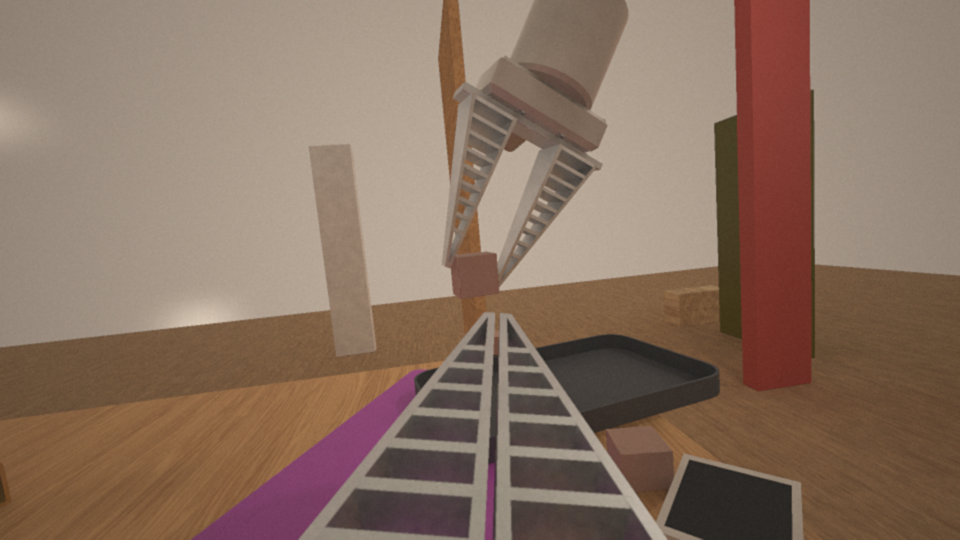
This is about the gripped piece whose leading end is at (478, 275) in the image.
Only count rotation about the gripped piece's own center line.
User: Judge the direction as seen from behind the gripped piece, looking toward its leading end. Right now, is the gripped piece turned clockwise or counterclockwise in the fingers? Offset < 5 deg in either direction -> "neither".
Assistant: clockwise
